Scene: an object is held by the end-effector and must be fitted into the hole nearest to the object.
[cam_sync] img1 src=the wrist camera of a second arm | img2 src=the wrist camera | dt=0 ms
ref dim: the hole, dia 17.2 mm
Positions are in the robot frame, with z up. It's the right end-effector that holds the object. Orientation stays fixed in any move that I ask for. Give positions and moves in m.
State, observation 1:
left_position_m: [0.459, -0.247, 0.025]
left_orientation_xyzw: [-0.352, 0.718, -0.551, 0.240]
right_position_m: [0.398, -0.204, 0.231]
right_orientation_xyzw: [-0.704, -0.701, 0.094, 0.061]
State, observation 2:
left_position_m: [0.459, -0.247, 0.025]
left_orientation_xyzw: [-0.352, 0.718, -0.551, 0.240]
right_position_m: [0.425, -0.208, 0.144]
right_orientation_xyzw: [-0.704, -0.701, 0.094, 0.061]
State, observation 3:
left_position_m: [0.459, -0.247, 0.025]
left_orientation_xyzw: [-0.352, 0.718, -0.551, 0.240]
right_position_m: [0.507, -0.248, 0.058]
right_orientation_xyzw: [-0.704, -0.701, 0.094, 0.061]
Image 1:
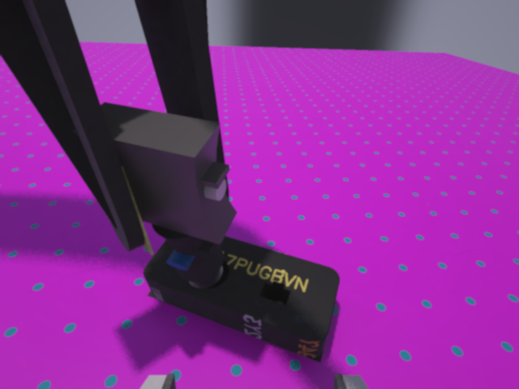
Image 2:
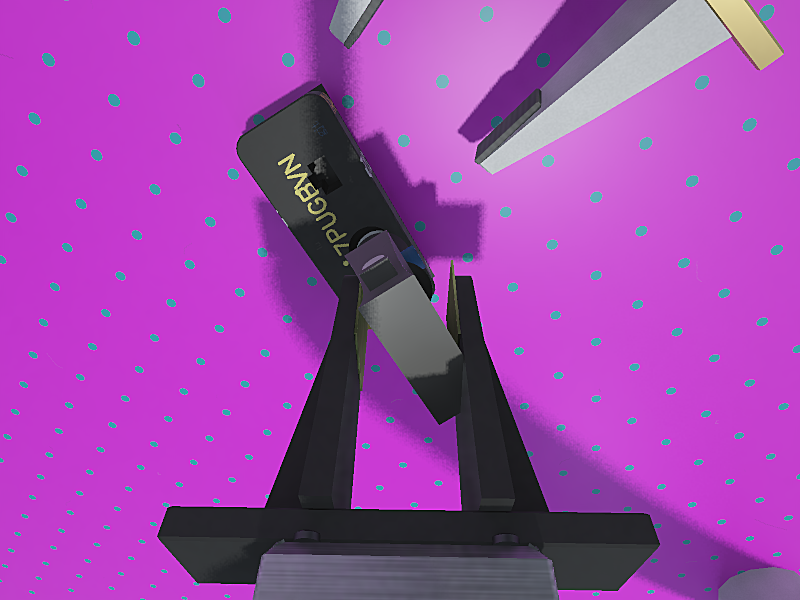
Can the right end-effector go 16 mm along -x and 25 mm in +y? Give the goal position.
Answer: [0.491, -0.223, 0.058]

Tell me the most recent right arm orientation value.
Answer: [-0.704, -0.701, 0.094, 0.061]
